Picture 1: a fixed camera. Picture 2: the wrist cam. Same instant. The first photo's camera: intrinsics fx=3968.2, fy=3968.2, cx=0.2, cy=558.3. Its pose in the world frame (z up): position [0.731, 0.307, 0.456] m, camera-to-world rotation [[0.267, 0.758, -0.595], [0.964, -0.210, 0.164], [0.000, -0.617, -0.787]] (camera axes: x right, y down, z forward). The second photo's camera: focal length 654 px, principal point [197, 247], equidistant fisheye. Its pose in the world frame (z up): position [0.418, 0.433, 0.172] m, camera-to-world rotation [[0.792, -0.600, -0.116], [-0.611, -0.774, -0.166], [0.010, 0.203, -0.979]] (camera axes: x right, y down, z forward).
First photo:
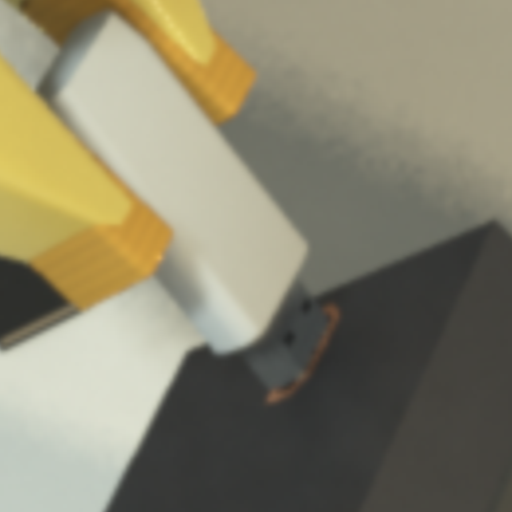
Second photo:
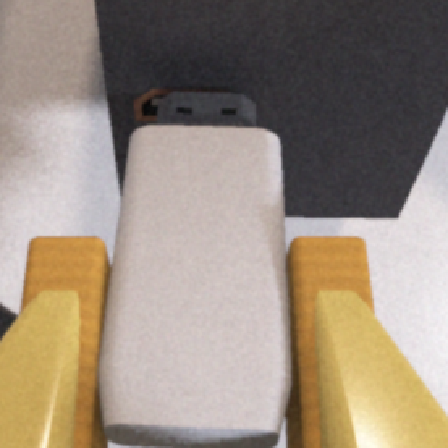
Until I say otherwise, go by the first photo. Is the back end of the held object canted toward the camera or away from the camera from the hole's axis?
toward
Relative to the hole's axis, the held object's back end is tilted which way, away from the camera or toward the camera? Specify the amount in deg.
2.0 degrees toward
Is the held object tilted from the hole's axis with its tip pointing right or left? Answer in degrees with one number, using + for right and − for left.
-5.2
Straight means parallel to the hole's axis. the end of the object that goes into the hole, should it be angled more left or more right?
right
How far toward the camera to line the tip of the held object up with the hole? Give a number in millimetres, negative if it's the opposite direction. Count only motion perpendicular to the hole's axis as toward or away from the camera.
-4
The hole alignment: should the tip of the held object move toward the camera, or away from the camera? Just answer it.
away
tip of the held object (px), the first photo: [303, 350]
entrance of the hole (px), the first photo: [307, 351]
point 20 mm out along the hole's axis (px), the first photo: [204, 246]
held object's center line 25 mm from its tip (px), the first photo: [189, 208]
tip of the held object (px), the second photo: [207, 103]
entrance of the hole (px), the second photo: [188, 105]
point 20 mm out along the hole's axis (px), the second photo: [187, 215]
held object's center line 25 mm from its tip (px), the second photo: [200, 239]
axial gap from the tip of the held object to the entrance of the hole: 2 mm
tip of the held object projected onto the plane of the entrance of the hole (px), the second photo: [207, 94]
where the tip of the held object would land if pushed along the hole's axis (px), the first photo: [313, 360]
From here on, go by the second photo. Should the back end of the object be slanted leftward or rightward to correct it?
It should be slanted rightward.
